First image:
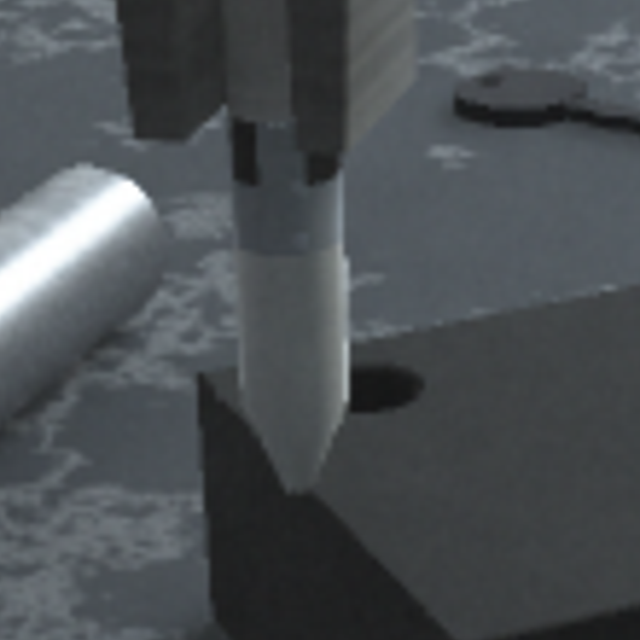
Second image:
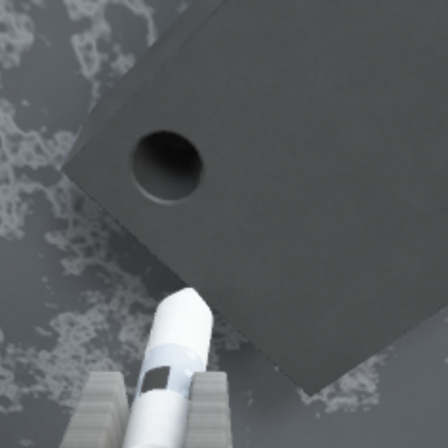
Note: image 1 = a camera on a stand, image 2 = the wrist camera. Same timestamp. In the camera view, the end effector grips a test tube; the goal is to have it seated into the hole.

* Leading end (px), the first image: (298, 487)
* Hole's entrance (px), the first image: (361, 387)
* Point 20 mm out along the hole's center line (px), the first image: (353, 217)
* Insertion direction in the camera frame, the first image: [0.06, 0.94, 0.34]
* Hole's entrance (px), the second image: (166, 168)
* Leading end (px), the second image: (189, 293)
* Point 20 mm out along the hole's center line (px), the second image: (152, 220)
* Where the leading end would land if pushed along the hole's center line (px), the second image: (189, 292)
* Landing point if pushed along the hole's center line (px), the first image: (298, 489)
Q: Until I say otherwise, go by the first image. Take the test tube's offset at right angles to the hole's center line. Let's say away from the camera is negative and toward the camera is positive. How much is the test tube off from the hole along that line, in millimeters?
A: +24.8 mm
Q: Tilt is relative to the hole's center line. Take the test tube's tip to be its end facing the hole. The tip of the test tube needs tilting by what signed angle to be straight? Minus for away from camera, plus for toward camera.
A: -2°
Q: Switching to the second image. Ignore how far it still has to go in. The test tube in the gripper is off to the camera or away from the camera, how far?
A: Away from the camera, 24.2 mm.
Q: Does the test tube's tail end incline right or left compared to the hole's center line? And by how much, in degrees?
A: Left, 1°
